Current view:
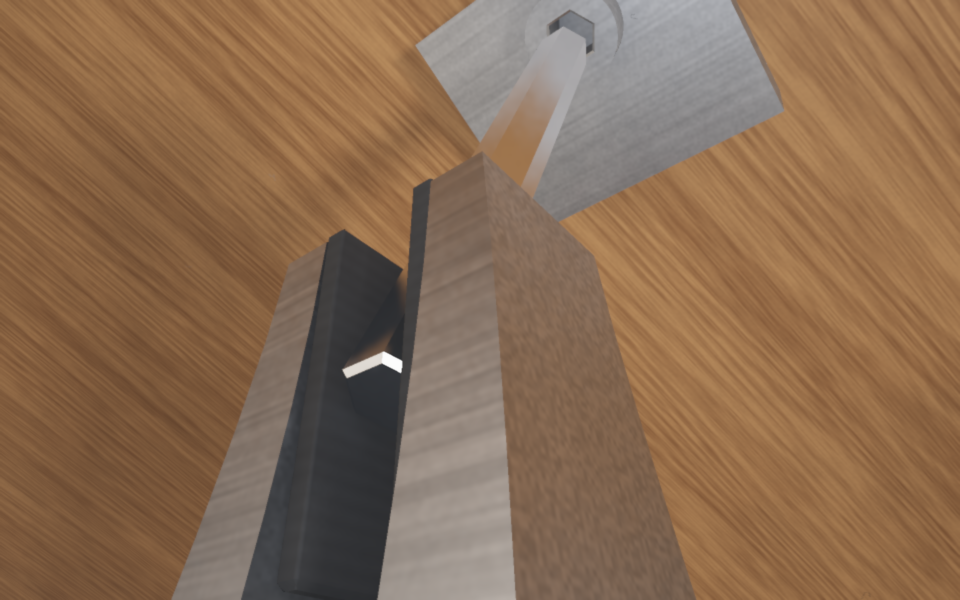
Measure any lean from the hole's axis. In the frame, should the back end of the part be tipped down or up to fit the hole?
up
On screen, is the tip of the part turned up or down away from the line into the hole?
up
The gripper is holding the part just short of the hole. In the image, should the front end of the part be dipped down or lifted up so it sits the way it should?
down
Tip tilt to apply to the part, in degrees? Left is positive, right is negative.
-2°
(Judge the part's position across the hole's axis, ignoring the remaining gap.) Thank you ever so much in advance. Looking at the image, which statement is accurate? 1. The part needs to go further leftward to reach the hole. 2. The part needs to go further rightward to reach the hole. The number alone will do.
1
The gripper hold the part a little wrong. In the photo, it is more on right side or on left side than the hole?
Right side
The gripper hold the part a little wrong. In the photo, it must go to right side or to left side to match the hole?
Left side
